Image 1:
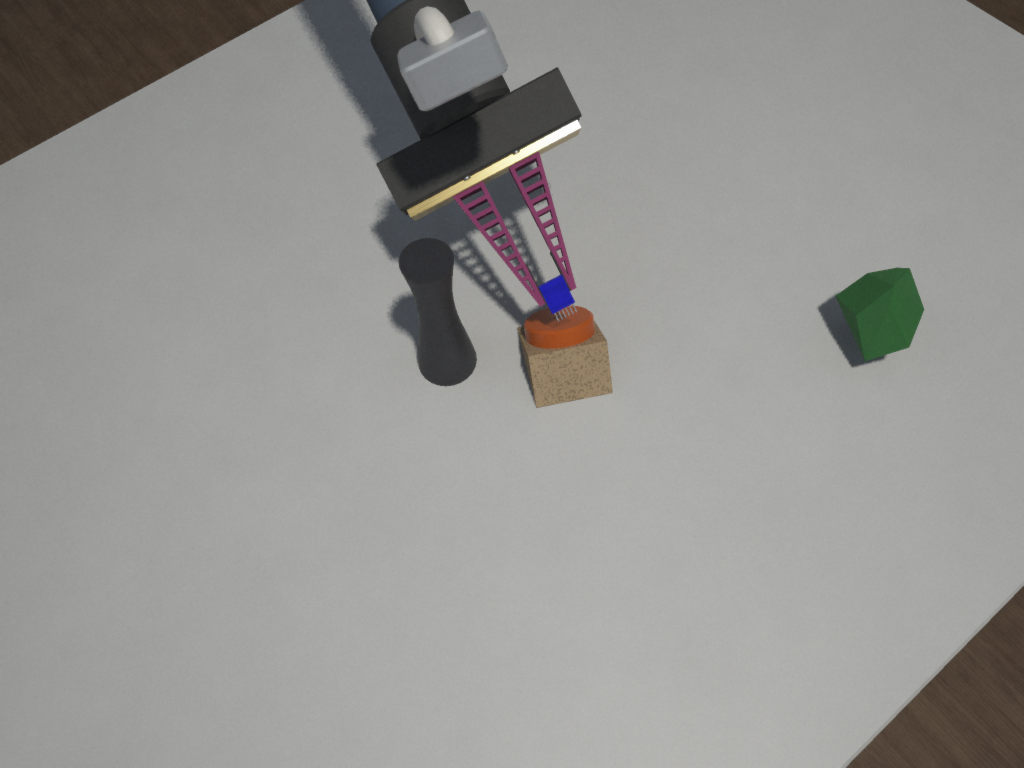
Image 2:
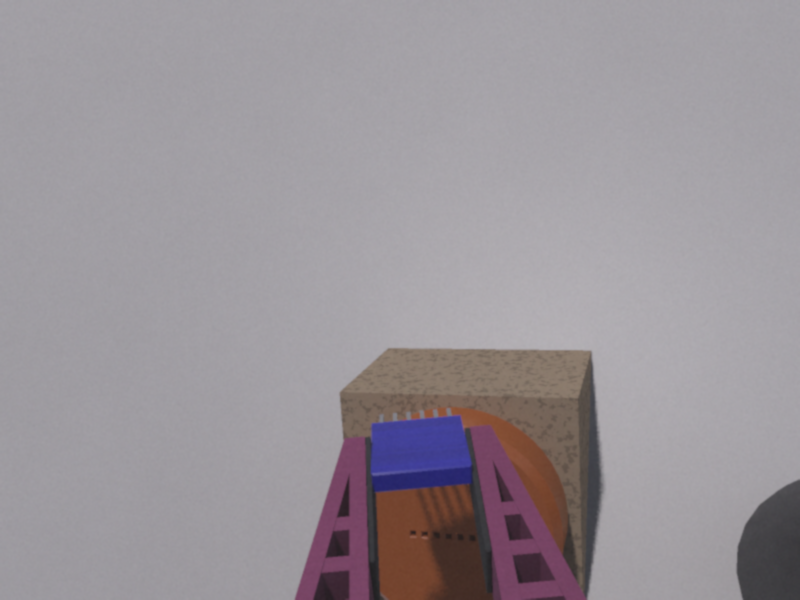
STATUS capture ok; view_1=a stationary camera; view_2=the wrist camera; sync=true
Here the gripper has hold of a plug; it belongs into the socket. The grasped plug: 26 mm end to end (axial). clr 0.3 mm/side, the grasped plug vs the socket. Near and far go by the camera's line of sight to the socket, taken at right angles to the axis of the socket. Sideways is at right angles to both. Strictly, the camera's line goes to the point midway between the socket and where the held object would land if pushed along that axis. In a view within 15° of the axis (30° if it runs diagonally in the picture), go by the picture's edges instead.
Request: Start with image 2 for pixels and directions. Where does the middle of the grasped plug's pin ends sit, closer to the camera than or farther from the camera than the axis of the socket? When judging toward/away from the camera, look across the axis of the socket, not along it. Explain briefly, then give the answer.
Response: Image 2: tip at (415, 413), socket at (442, 536)
Image 1: tip at (567, 316), socket at (559, 317)
Let g be the gap along the axis, d the offset away from image 2's camera, and s the offset to the right in image 2
s ≈ -17.3 mm
In image 2 it looks -17.6 mm out along the axis: 0.5 g + 0.86 d + 0.08 s = -17.6
In image 1 it looks -0.3 mm out along the axis: 0.93 g + 0.34 d + 0.15 s = -0.3
Solving: g = 11.9 mm, d = -25.8 mm
Answer: closer
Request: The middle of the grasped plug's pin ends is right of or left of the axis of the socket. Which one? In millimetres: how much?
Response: 17.3 mm left
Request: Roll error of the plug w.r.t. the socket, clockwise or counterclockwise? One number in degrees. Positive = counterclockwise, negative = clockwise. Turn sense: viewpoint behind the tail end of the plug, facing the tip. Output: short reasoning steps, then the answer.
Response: Across its tip, its midline runs from (379, 416) to (450, 409)
Matched to the socket, that would run from (379, 415) to (450, 410)
So it's rolled about 1° counterclockwise
Answer: 1
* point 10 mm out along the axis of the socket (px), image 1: (557, 303)
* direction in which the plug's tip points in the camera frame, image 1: [0.44, 0.83, 0.34]
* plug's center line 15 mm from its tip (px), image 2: (418, 448)
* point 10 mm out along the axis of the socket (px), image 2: (430, 559)
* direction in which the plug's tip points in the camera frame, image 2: [-0.03, -0.29, 0.96]
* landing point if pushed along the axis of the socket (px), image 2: (430, 393)
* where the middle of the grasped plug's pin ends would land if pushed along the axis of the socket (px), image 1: (570, 333)
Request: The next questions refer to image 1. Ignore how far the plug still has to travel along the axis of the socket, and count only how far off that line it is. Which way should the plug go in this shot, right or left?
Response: It should go left.
